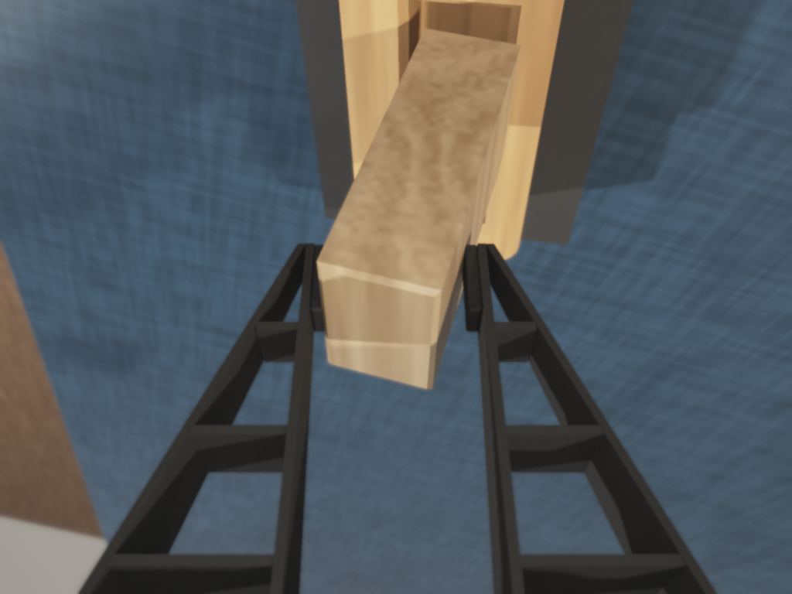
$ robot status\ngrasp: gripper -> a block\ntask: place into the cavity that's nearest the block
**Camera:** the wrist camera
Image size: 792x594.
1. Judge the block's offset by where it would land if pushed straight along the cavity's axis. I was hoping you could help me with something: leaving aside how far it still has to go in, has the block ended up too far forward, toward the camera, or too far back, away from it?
back
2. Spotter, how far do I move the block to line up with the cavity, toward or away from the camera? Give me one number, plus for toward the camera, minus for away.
+2.4 mm
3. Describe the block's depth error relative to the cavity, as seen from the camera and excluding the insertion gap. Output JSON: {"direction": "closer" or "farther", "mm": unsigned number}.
{"direction": "farther", "mm": 2.4}
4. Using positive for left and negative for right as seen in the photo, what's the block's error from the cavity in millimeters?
-3.6 mm
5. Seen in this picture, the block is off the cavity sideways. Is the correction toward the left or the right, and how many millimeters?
Toward the left, 3.6 mm
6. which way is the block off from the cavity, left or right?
right
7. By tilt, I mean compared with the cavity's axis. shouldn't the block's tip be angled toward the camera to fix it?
yes
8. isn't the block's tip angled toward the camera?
no
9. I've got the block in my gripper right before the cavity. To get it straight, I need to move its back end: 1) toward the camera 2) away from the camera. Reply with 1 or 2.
2
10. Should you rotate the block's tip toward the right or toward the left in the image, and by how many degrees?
Toward the left, 8°
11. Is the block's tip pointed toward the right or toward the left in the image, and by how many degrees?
Toward the right, 8°
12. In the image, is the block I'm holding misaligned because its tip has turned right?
Yes
